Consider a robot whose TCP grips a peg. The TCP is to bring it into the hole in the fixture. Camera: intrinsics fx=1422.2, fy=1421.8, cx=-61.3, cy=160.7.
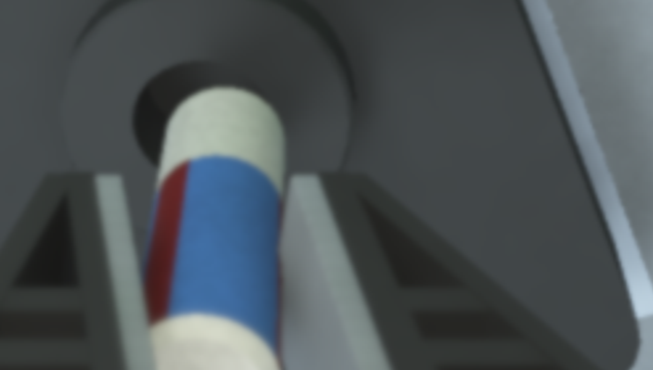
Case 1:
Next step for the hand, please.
Tilt the peg's rear end 2° farther from the camera, pivoting on its tip. Move the peg 2 mm left. Then slide it straight in.
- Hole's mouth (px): [201, 124]
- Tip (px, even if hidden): [225, 135]
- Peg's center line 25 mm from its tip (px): [207, 316]
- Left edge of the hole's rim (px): [132, 111]
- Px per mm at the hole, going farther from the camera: 11.6
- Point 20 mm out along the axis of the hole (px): [173, 264]
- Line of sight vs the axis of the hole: 28°
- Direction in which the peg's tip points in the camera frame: [0.22, -0.44, 0.87]
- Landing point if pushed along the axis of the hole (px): [227, 120]
